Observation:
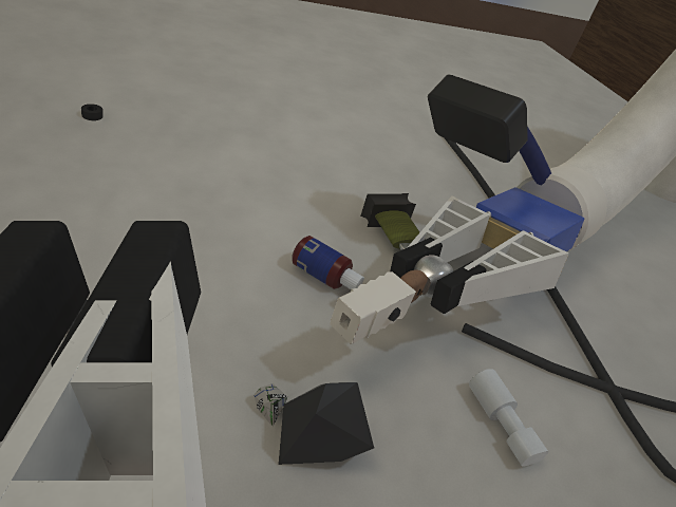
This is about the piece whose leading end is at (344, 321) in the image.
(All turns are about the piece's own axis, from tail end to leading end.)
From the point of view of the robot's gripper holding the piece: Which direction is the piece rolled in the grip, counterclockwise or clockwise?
Counterclockwise
